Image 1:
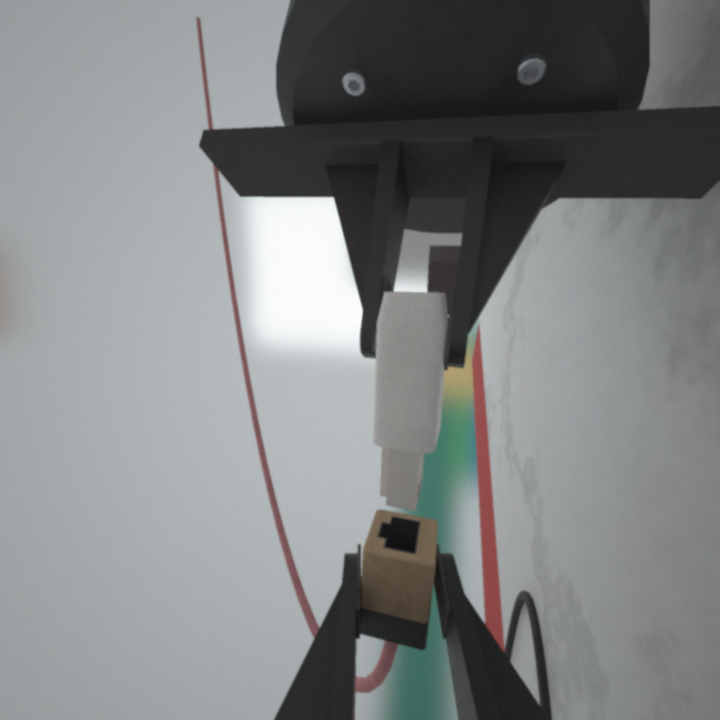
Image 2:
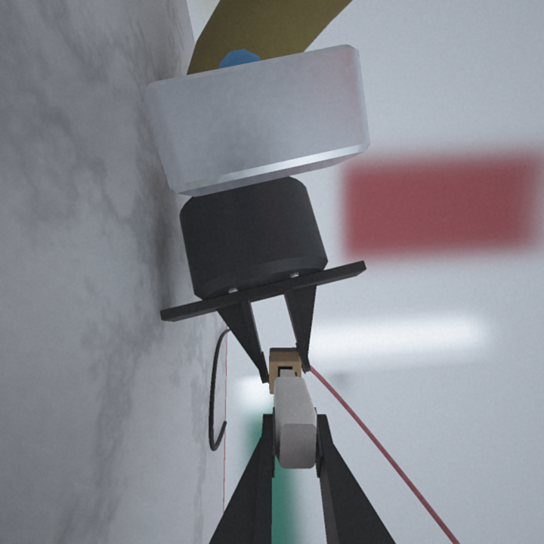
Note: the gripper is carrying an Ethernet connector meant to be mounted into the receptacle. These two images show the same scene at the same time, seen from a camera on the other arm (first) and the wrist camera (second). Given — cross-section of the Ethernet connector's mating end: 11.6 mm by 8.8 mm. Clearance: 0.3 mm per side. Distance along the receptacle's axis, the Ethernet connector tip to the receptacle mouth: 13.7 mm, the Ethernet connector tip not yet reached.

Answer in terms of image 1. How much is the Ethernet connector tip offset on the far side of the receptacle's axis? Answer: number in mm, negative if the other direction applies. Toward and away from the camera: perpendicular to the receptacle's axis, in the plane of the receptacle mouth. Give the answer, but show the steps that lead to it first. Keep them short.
Image 1: tip at (404, 494), receptacle at (402, 533)
Image 2: tip at (286, 381), receptacle at (285, 378)
Let g be the gap along the axis, d the offset away from image 1's camera, and s the offset to the right in image 1
s ≈ -0.4 mm
In image 1 it looks 8.4 mm out along the axis: 0.8 g + 0.6 d = 8.4
In image 2 it looks 1.5 mm out along the axis: 0.4 g + 0.92 d - 0.02 s = 1.5
Solving: g = 13.8 mm, d = -4.4 mm
Final answer: -4.4
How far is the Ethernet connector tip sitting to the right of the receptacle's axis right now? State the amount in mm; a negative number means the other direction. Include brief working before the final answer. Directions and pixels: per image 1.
Tip at (404, 494), receptacle at (402, 533)
Gap along the axis ≈ 13.7 mm
Pushed straight in, it lands at (400, 545)
Its miss has a component of 1.5 px to the left
Scale that way ≈ 4.03 px/mm
Offset = 1.5 / 4.03 = 0.4 mm
Final answer: -0.4
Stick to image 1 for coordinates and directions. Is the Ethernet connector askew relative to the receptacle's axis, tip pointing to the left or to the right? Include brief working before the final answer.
Tip at (404, 494)
30 mm back along its center line: (411, 372)
If it were straight, that would be at (415, 372)
The difference has a component of 3.7 px to the left
At about 4.56 px/mm, that's 3.7 / 4.56 = 0.8 mm
Its back end leans asin(0.8 / 30) = 2° that way, so its tip points to the right
Final answer: Right
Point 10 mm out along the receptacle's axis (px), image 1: (406, 499)
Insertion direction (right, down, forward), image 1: [-0.06, 0.98, 0.21]
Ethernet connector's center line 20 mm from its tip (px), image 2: (290, 402)
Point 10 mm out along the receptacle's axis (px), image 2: (286, 386)
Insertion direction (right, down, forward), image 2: [-0.01, -0.04, 1.00]
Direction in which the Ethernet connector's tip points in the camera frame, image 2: [-0.04, -0.04, 1.00]
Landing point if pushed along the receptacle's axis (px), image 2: (285, 370)
